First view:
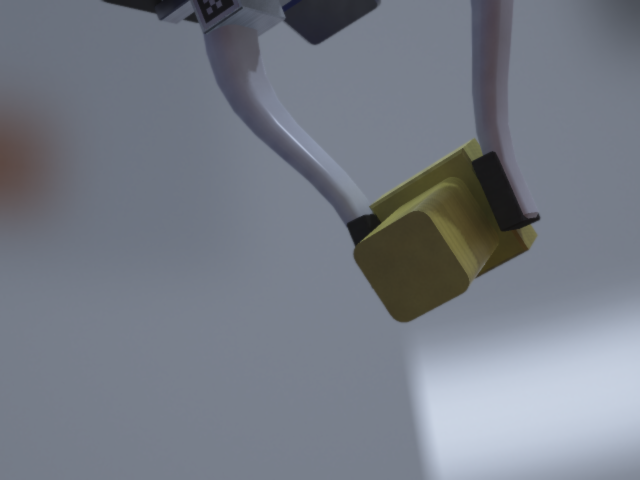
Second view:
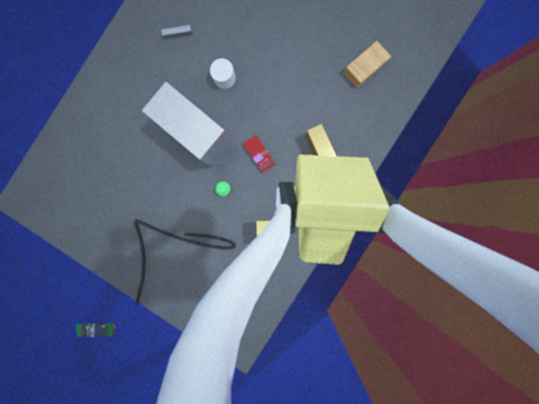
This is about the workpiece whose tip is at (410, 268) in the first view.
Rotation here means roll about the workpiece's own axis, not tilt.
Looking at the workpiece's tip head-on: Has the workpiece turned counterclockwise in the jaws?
Yes

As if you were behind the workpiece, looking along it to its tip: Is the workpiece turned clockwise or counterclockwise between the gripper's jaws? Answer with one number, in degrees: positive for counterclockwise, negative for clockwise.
-5

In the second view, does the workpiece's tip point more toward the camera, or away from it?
Away

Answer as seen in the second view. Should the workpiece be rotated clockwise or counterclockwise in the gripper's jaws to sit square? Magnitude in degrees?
Counterclockwise, 5 degrees

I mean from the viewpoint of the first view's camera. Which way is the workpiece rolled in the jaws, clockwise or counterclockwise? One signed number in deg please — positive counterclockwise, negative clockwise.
5
